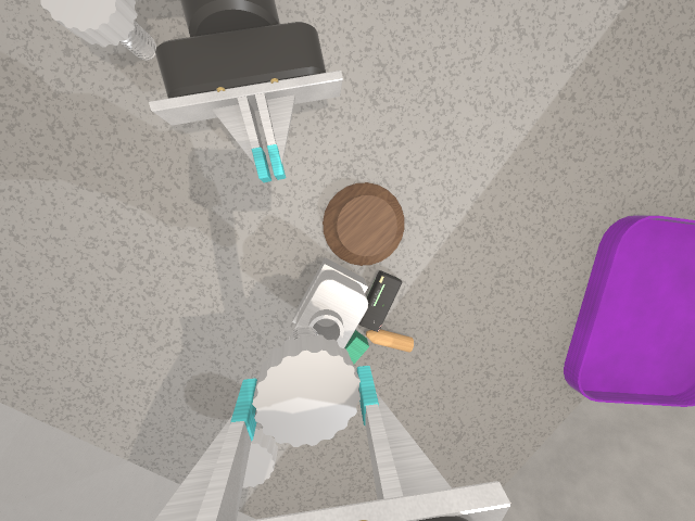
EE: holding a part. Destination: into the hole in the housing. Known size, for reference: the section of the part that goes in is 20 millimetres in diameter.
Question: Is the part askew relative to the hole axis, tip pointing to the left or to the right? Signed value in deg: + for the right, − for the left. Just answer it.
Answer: -8
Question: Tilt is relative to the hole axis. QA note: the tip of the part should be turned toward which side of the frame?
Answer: Right
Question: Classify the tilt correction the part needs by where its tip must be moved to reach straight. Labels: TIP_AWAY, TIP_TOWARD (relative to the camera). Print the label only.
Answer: TIP_TOWARD
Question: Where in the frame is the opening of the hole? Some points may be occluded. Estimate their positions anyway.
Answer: [325, 331]
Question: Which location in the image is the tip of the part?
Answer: [304, 338]
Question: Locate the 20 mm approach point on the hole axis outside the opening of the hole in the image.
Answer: [325, 346]
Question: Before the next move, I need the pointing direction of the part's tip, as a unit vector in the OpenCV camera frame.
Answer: [-0.21, -0.16, 0.96]
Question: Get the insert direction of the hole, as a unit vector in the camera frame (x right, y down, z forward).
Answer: [-0.07, -0.18, 0.98]
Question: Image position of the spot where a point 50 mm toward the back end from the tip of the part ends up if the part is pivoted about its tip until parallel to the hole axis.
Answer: [293, 392]
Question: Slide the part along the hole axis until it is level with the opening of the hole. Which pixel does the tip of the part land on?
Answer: [305, 329]
